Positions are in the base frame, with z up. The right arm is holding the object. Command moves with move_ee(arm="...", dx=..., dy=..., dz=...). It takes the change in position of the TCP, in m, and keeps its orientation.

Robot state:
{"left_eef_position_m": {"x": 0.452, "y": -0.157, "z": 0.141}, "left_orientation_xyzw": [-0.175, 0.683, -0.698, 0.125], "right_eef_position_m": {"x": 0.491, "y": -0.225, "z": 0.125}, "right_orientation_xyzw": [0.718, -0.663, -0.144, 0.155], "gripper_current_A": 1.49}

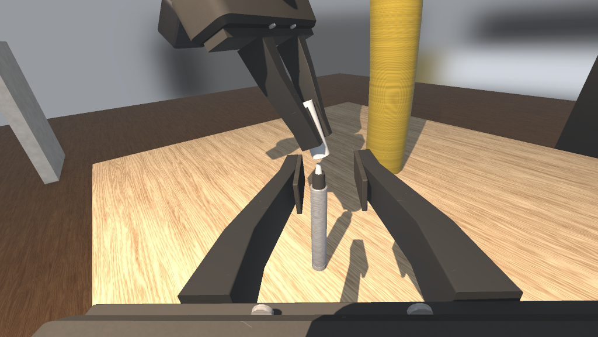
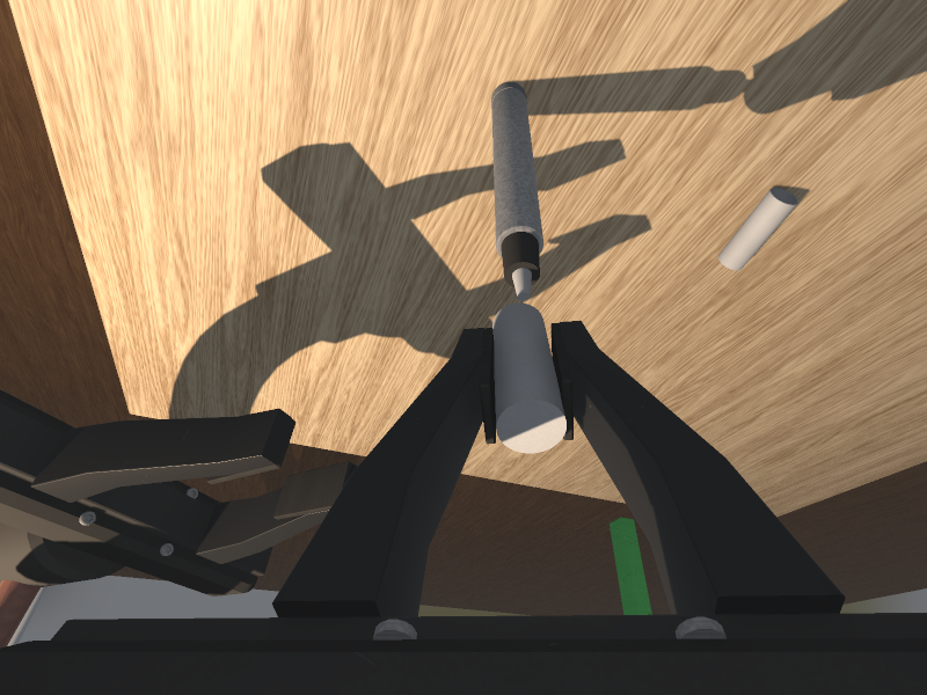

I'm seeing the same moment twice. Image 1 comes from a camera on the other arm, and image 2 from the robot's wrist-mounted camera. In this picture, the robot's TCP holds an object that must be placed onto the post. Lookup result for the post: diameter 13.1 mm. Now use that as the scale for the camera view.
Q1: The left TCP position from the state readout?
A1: {"x": 0.452, "y": -0.157, "z": 0.141}
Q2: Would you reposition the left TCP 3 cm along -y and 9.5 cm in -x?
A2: move_ee(arm="left", dx=-0.095, dy=-0.030, dz=0.000)
